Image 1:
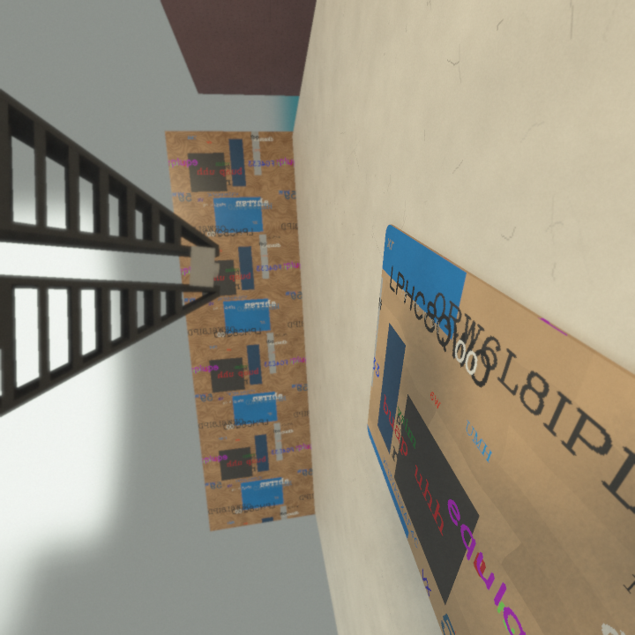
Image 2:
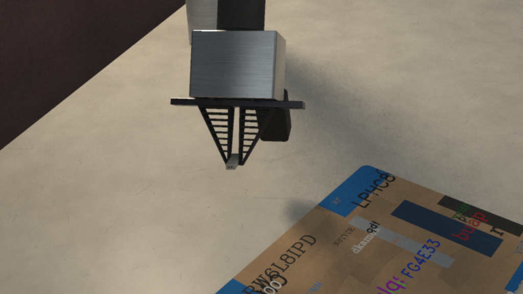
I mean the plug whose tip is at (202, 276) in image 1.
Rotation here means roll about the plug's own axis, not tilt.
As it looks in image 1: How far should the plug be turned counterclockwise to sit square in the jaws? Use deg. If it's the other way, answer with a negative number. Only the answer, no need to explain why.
4
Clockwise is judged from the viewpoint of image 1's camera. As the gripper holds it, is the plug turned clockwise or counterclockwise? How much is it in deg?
Clockwise, 4 deg
